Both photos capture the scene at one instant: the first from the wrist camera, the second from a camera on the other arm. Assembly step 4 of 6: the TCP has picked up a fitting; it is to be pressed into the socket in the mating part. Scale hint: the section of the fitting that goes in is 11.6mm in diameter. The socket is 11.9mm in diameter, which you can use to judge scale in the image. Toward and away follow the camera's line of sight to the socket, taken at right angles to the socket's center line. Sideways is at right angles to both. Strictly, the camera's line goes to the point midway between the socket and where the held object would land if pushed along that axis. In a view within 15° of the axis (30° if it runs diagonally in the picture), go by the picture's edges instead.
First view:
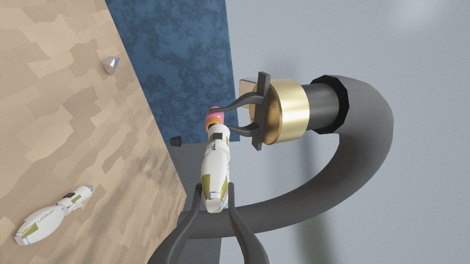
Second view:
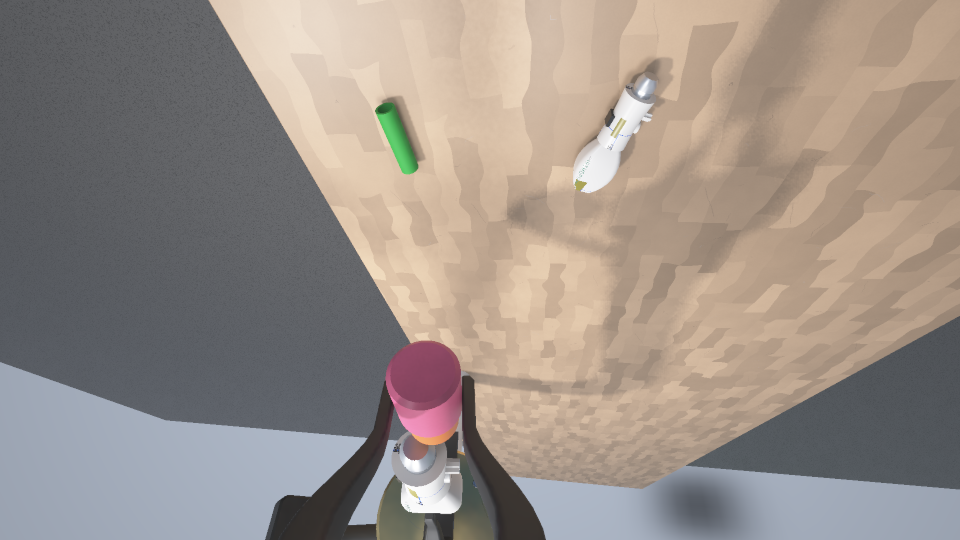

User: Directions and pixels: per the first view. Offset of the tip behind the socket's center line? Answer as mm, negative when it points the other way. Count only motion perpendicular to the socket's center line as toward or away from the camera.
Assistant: -7
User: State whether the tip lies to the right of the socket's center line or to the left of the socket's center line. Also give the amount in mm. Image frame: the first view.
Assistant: right, 5 mm
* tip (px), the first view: [219, 127]
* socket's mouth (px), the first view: [213, 128]
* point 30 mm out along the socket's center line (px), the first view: [211, 146]
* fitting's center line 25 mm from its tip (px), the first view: [218, 142]
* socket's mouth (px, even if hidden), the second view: [433, 419]
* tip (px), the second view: [415, 447]
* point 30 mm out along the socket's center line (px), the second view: [440, 447]
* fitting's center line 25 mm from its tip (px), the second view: [423, 466]
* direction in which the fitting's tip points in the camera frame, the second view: [0.01, -0.64, -0.77]
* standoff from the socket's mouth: 8 mm
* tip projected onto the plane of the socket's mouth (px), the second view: [412, 439]
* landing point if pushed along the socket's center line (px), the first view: [219, 123]
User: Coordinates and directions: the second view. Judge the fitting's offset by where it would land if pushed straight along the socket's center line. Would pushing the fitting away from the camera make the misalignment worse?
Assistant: No
